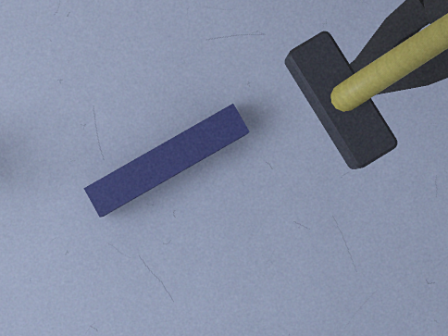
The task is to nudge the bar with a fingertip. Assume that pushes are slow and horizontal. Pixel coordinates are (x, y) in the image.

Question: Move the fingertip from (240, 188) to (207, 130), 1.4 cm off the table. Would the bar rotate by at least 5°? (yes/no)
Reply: yes
